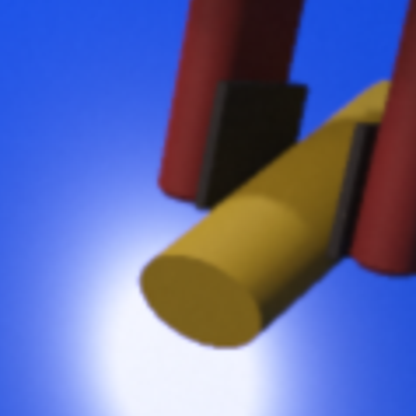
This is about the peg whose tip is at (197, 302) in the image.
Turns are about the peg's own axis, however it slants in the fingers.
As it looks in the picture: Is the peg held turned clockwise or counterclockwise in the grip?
counterclockwise
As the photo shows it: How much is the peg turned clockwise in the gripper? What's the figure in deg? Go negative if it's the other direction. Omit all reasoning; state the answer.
-15
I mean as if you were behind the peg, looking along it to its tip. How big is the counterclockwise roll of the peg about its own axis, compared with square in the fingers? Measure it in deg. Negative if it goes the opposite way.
-15
